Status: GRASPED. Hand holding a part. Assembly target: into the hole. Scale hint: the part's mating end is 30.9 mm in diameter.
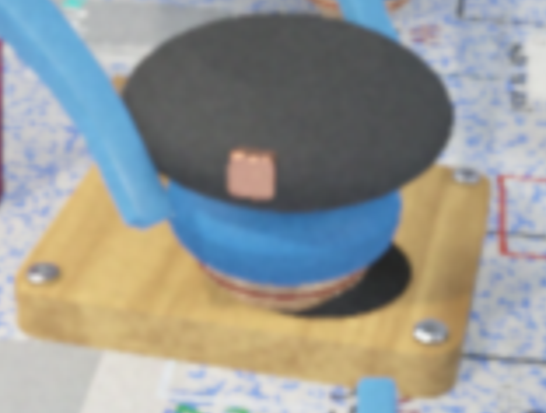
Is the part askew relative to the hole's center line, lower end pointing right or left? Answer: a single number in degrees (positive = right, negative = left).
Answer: 0
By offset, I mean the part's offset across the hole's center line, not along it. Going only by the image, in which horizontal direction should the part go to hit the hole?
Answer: Rightward
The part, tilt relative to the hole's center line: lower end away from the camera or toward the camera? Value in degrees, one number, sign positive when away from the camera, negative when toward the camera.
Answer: 0
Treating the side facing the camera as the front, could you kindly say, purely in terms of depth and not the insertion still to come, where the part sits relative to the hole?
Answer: In front of it
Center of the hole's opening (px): [319, 266]
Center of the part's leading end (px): [280, 277]
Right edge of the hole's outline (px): [413, 270]
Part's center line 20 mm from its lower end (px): [284, 182]
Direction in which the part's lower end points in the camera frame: [-0.06, 0.90, 0.43]
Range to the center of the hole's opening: 28.6 cm
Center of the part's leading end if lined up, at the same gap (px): [319, 261]
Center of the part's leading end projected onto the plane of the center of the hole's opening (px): [280, 282]
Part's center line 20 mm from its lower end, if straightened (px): [284, 182]
